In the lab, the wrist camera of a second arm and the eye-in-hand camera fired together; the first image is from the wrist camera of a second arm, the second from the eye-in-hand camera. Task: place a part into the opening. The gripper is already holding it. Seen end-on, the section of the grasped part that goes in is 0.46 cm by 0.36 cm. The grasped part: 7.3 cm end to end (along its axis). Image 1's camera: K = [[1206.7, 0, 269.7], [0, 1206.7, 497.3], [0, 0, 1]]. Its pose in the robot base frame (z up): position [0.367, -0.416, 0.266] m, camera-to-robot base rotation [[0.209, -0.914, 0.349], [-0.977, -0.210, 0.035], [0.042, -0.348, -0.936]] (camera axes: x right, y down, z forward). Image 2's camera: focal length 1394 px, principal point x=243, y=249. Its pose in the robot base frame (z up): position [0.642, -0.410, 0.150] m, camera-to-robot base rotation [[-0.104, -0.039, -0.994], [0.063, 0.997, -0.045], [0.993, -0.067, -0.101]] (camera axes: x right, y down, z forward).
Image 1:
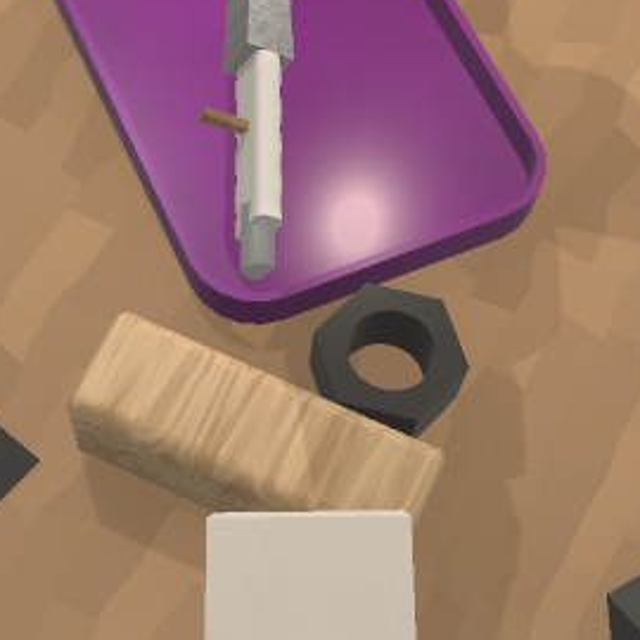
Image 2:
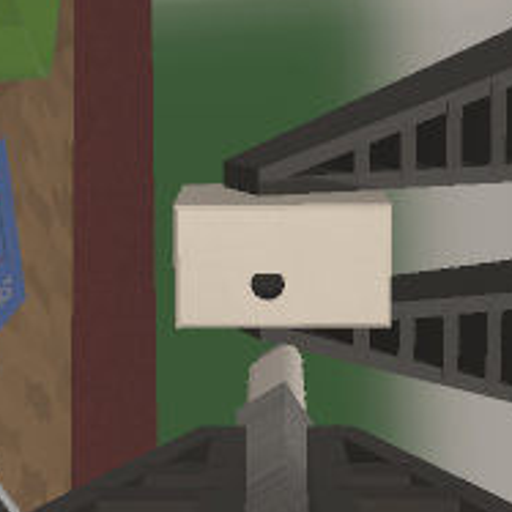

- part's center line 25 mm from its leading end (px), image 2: x=275, y=406
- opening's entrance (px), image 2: x=267, y=284
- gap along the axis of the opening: 37 mm

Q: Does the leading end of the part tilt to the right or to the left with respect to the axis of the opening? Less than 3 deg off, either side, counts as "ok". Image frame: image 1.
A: ok
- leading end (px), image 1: x=258, y=271
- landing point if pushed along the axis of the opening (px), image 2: x=274, y=301
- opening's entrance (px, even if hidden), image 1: x=284, y=557

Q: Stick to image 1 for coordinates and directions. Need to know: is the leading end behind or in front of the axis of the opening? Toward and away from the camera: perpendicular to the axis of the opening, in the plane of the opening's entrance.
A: in front

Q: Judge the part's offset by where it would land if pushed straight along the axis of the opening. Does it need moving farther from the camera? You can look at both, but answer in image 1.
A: Yes.
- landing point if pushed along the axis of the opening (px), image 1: x=259, y=555
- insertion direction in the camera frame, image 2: [0.02, -0.17, 0.98]

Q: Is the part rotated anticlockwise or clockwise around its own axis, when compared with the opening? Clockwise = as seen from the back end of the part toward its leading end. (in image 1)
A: anticlockwise
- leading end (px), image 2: x=275, y=356
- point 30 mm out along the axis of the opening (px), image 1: x=282, y=324
